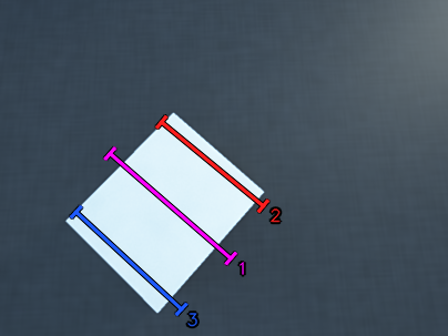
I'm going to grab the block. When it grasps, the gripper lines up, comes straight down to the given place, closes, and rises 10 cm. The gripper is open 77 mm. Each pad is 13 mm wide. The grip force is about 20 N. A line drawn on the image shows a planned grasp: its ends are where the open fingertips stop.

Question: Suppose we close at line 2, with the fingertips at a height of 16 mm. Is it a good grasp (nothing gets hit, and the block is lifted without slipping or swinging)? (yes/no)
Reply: yes
